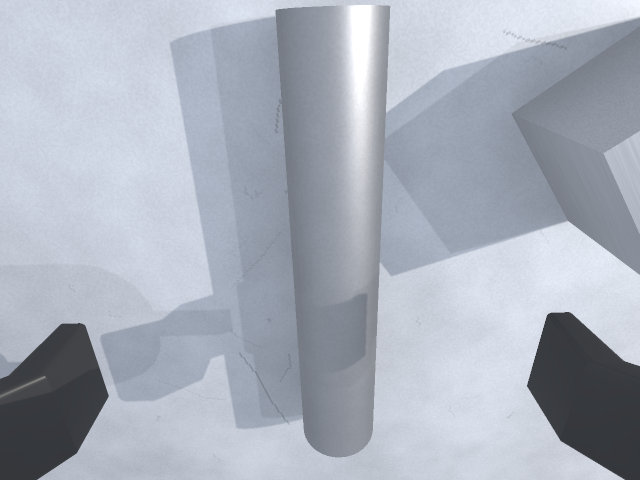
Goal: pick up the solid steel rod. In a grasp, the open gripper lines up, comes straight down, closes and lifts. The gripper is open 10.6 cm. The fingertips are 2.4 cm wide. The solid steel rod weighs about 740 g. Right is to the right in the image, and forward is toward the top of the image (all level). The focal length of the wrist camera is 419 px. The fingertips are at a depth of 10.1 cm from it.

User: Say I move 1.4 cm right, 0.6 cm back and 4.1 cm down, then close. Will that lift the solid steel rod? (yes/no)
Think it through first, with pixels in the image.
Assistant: Open fingertips: (198, 290) and (514, 283)
Their height above the table: 1.5 cm
Way in: clear.
The fingers overlap it by 1.3 cm from their tips.
Width at the pads: 2.7 cm
Once gripped, the pads press on it head-on.
Weight: about 740 g
Center of mass: (335, 268), 0.7 cm horizontally from the middle of where it's gripped
The pads can hold that.
Answer: yes
